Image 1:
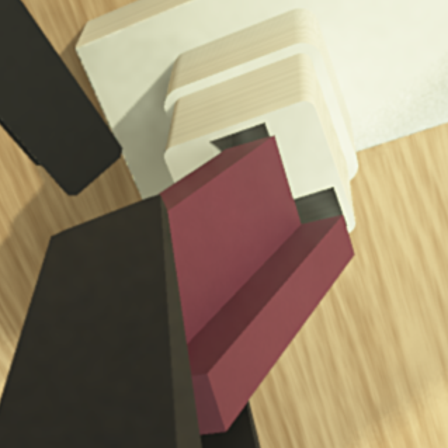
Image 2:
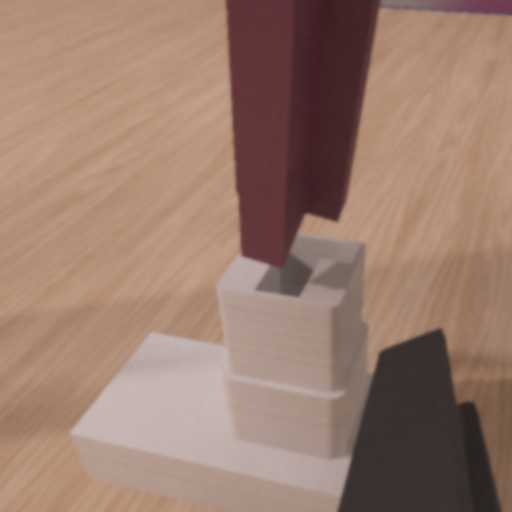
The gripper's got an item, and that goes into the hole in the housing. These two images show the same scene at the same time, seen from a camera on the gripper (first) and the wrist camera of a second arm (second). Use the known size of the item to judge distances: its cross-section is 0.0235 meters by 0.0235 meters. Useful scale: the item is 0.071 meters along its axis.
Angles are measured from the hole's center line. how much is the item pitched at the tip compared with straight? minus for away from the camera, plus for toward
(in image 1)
-13°

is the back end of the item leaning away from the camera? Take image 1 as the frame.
no

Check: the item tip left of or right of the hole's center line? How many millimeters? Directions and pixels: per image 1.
right, 1.7 mm

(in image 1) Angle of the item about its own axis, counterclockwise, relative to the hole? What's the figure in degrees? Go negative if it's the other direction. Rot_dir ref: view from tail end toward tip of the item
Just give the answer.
0

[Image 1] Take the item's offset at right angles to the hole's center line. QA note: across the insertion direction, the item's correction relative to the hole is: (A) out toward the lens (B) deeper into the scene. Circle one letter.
B

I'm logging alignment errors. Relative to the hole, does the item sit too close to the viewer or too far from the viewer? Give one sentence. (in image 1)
It sits too close to the viewer.

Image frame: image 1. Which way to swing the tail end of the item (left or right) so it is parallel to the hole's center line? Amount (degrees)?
right, 15°
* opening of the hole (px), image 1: (259, 190)
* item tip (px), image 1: (268, 206)
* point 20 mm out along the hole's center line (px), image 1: (258, 243)
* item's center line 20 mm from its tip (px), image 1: (234, 237)
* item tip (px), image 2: (279, 222)
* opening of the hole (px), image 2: (294, 264)
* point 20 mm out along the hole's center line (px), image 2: (290, 178)
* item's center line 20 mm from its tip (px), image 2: (282, 145)
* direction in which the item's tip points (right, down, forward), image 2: [-0.09, 0.47, 0.88]
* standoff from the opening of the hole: 10.7 mm
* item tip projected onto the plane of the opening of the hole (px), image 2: (282, 266)
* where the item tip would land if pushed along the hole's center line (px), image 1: (269, 179)

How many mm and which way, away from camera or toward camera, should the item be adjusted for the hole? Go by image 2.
0.6 mm away from the camera.

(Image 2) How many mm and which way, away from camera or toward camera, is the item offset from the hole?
0.6 mm toward the camera.
